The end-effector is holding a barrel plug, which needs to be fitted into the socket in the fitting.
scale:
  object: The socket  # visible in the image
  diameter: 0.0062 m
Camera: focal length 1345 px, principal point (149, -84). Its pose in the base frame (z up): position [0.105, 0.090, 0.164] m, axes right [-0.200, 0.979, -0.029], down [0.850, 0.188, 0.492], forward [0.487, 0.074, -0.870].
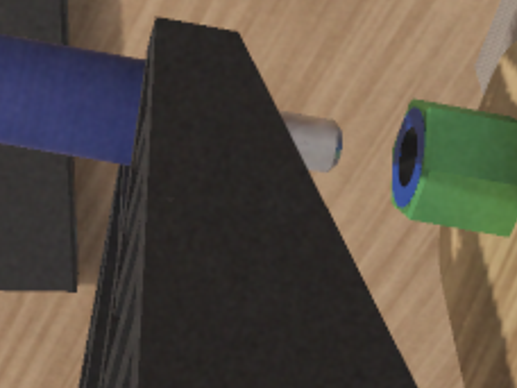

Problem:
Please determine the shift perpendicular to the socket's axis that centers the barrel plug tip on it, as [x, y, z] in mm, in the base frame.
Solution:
[-0.3, 0.0, -0.2]
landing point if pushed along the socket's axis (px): (407, 160)
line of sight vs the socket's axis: 73.4 degrees
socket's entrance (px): (408, 157)
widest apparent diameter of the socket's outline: 61 px
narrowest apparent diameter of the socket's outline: 18 px
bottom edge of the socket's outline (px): (403, 187)
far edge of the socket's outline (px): (399, 155)
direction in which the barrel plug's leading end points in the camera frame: [0.98, 0.19, 0.08]

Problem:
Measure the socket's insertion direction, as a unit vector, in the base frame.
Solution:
[0.00, 1.00, 0.00]
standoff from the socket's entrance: 7 mm
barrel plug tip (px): (337, 147)
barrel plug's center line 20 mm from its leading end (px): (147, 114)
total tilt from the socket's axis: 0.4 degrees
